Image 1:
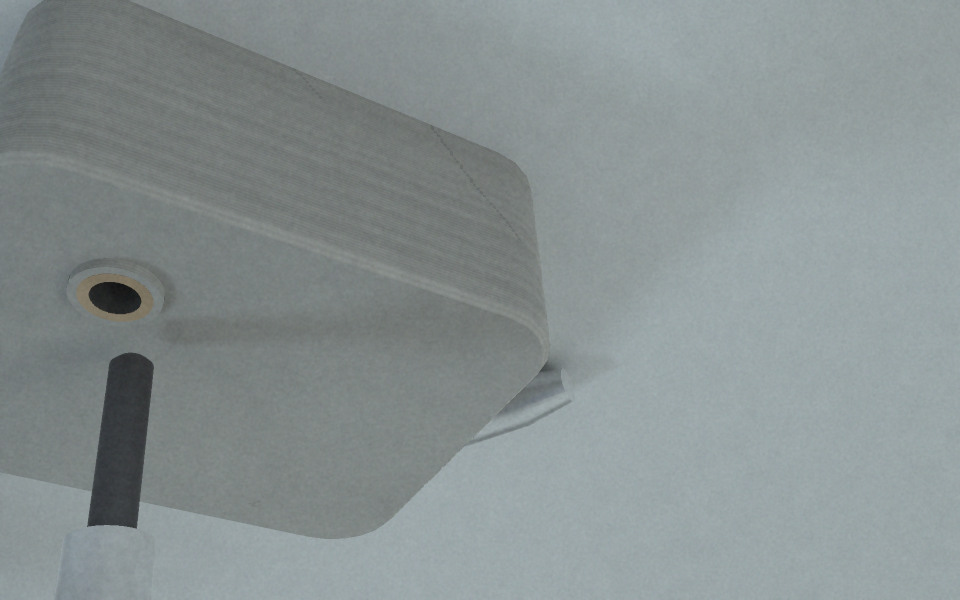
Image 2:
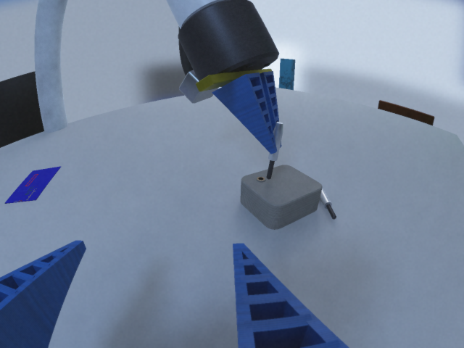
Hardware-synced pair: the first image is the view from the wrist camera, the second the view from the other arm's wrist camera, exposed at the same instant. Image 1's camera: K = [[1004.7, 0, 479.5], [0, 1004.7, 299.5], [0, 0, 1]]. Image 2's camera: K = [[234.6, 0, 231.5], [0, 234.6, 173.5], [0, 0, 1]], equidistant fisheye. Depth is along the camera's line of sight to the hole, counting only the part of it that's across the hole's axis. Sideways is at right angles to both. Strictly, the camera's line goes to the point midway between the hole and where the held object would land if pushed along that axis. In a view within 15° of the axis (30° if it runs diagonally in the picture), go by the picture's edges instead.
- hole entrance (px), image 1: (115, 298)
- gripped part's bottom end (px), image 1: (132, 360)
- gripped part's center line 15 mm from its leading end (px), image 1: (114, 509)
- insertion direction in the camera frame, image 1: [-0.05, -0.76, 0.65]
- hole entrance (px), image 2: (260, 178)
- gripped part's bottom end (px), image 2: (268, 178)
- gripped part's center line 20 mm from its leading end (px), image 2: (273, 156)
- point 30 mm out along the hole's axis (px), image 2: (263, 145)
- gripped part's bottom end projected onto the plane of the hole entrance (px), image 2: (268, 180)
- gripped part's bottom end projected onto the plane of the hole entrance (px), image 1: (136, 343)
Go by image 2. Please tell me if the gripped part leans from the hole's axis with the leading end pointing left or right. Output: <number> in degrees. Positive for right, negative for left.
-6.0
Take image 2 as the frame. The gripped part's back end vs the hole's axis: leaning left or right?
right
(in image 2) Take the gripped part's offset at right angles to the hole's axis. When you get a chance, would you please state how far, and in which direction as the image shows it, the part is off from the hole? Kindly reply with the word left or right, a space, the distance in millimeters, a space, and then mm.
right 6.4 mm
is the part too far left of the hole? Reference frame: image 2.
no
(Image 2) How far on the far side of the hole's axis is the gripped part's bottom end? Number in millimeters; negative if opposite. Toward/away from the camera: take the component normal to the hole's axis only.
-2.1
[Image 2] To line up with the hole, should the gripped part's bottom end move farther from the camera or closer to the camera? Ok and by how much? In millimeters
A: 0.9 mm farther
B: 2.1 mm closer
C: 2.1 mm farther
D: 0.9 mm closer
C
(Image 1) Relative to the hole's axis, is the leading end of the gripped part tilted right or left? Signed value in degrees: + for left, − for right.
+4.4
